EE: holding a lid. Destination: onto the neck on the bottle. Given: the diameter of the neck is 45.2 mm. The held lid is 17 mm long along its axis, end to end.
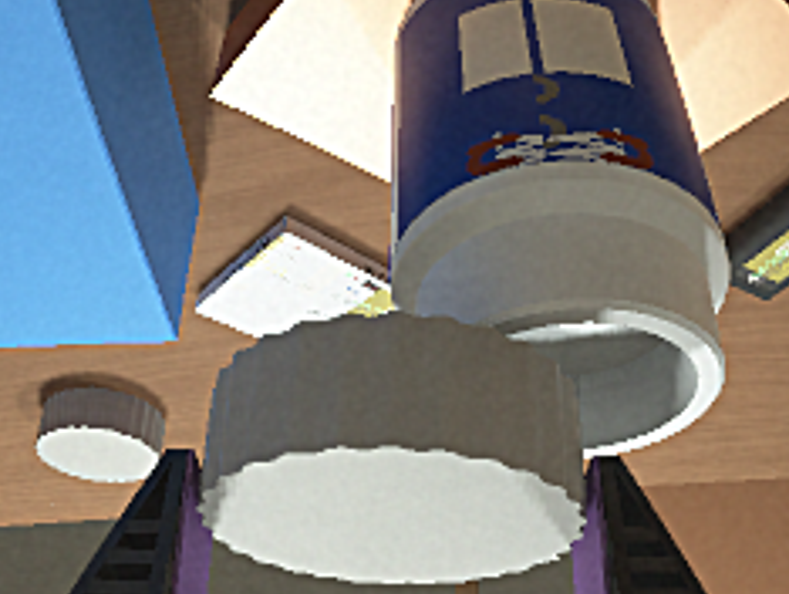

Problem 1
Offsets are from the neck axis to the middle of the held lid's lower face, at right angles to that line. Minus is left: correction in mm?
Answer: 25.2 mm

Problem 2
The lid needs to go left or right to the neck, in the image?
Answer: Right

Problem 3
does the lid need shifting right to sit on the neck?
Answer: yes
